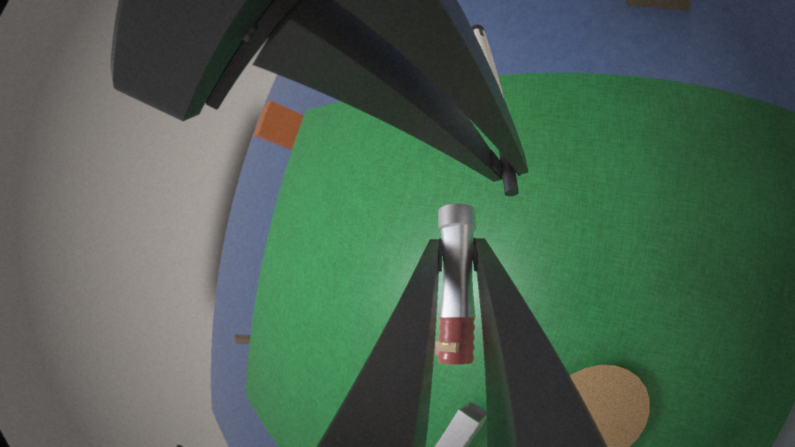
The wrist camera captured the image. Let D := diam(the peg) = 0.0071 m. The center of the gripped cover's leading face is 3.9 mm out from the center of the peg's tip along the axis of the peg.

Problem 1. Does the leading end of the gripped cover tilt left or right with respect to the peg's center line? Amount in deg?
Right, 1°
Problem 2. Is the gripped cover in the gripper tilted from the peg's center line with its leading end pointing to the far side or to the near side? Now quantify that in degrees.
Near side, 1°
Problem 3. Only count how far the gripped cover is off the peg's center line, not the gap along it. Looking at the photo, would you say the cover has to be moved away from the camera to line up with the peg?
No
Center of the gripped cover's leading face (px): [456, 210]
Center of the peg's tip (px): [511, 193]
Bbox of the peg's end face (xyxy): [504, 189, 518, 196]
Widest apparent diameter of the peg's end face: 14 px
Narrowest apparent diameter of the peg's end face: 6 px
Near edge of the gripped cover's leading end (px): [454, 203]
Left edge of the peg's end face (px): [504, 193]
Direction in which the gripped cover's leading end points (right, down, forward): [0.04, -0.94, 0.34]
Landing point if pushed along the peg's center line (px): [456, 203]
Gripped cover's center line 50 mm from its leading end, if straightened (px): [458, 311]
